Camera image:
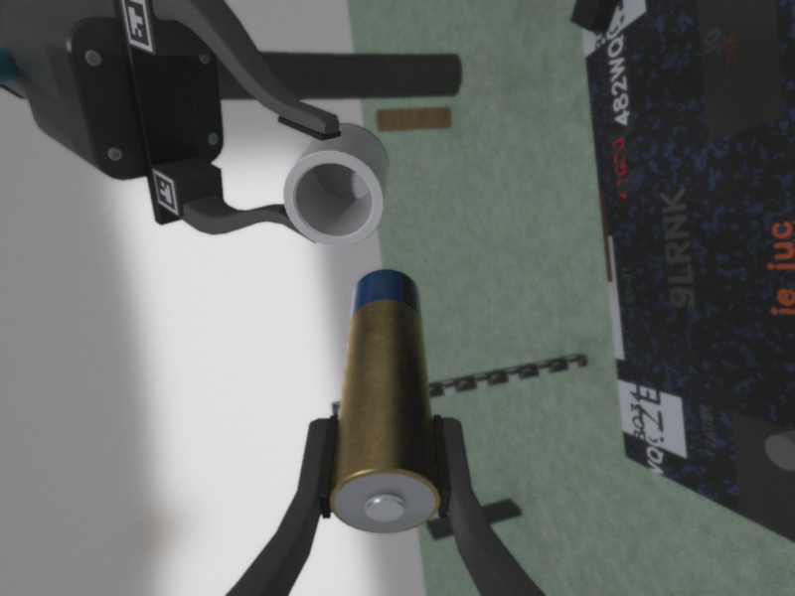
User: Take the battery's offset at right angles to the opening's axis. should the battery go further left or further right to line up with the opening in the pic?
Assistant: further left
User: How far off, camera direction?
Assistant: 25.2 mm too far from the camera.
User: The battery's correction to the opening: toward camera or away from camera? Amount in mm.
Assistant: Toward camera, 25.2 mm.
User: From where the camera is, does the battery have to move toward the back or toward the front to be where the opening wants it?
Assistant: front
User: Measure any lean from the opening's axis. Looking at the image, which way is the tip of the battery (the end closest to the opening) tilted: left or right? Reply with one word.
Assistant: left
